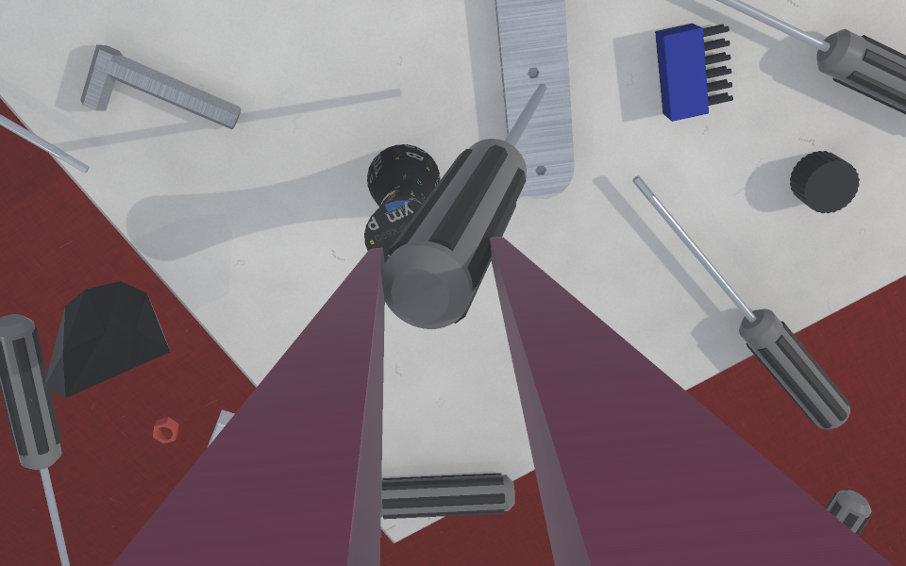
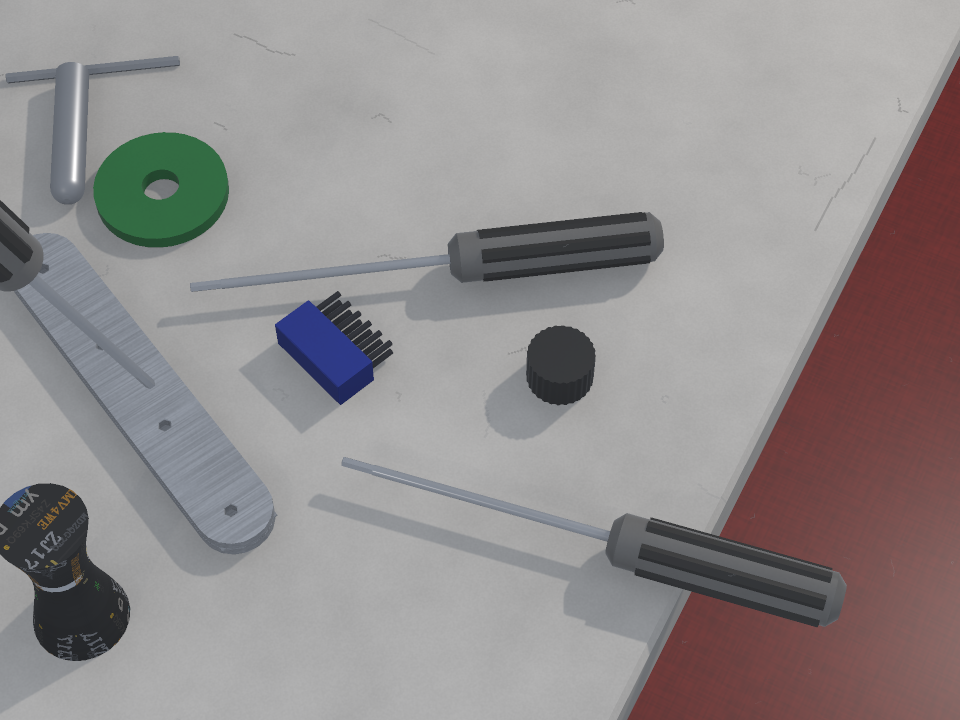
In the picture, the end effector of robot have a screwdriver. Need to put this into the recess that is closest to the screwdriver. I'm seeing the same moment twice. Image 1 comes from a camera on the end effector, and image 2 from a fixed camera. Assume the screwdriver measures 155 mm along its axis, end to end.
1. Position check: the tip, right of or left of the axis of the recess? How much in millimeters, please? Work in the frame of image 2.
left, 1 mm

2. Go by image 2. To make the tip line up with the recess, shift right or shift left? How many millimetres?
right, 1 mm

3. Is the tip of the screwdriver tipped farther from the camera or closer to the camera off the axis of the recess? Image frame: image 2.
farther

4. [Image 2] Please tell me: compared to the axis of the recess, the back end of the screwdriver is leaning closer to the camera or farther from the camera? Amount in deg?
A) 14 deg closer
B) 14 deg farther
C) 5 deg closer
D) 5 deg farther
C

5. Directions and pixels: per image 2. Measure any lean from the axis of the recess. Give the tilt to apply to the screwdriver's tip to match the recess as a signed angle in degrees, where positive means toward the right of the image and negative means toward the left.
-16°

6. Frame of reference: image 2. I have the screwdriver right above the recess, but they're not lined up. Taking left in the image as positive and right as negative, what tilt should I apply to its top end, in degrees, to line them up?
-16°
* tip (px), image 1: (542, 88)
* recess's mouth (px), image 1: (533, 73)
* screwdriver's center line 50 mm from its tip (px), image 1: (518, 129)
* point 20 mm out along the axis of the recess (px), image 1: (541, 84)
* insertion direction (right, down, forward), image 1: [-0.05, -0.43, 0.90]
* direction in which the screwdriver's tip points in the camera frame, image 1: [0.23, -0.44, 0.87]
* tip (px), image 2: (150, 384)
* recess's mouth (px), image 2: (164, 425)
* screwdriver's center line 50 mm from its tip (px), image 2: (77, 319)
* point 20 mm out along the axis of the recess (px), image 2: (154, 391)
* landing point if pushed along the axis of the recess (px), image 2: (163, 425)
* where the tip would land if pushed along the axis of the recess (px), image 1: (531, 73)
